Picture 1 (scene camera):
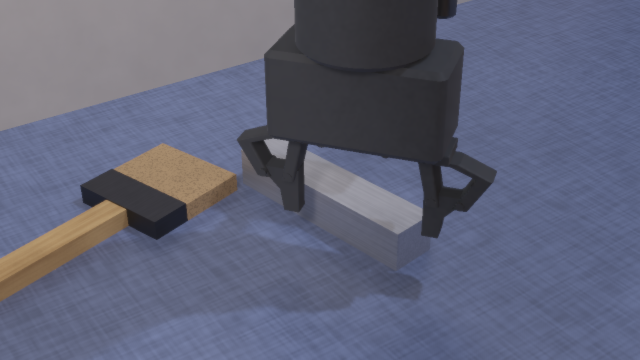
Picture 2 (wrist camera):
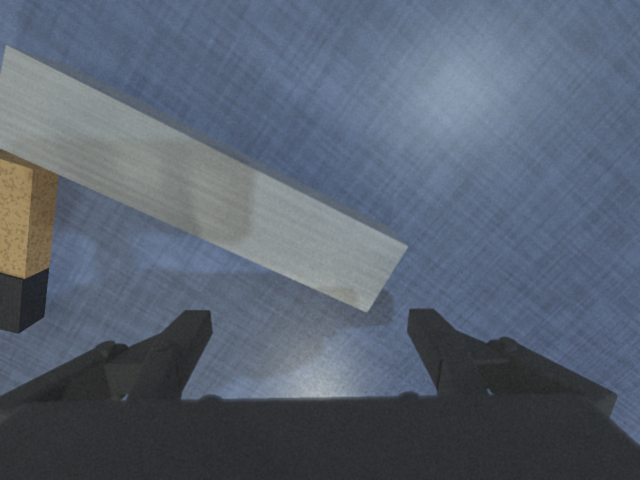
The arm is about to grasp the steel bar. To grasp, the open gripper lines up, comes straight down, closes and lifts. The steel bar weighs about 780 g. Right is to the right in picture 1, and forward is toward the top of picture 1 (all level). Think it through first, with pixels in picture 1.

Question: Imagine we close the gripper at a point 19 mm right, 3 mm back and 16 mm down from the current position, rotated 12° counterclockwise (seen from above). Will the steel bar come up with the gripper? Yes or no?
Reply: Open fingertips: [332, 241] and [457, 249]
Their height above the table: 15 mm
Way in: clear.
The fingers overlap it by 10 mm from their tips.
They meet a corner or a slope.
That's too steep for friction to hold.
Answer: No
